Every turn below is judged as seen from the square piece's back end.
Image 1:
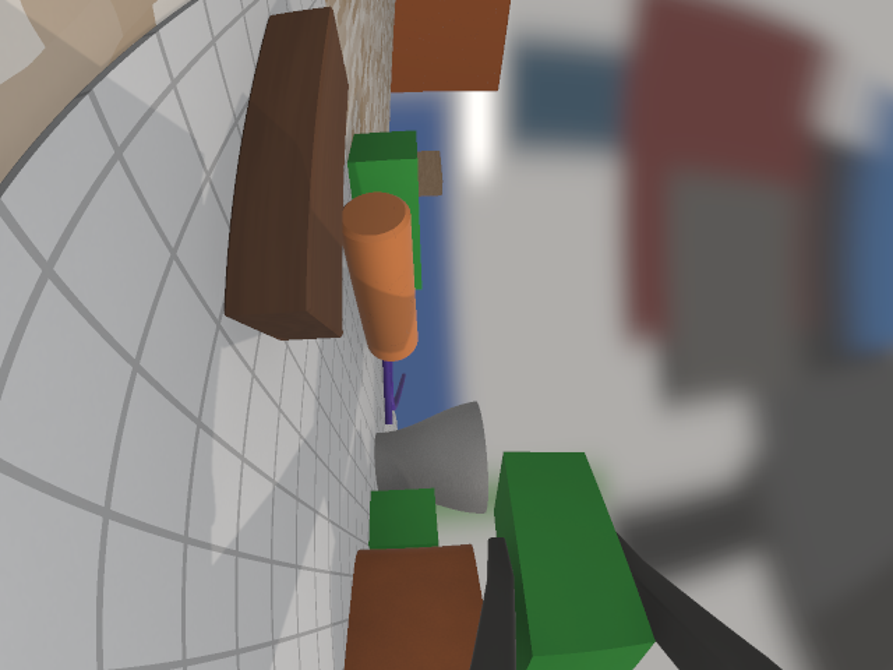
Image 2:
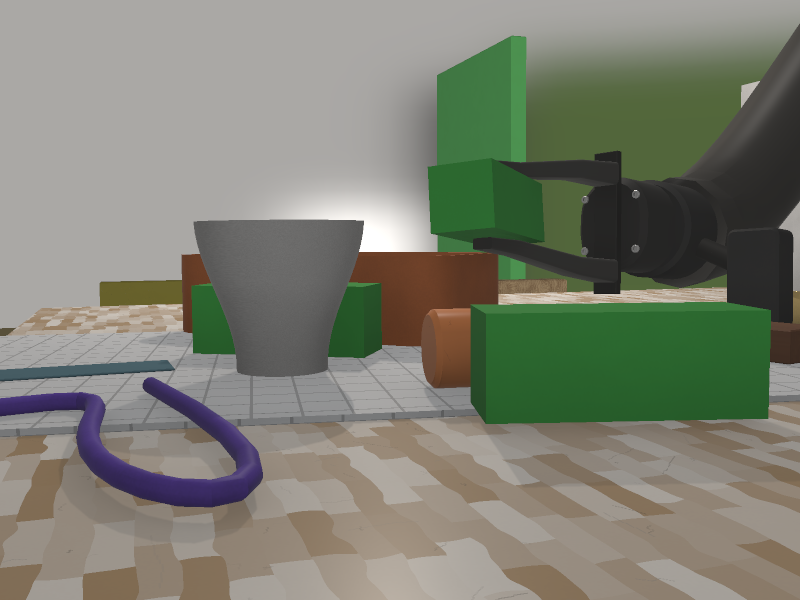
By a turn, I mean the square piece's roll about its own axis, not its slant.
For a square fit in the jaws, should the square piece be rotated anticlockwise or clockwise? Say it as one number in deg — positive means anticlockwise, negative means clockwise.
4

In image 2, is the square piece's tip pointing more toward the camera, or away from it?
toward

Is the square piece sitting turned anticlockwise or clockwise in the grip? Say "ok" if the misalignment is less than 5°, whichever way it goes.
ok
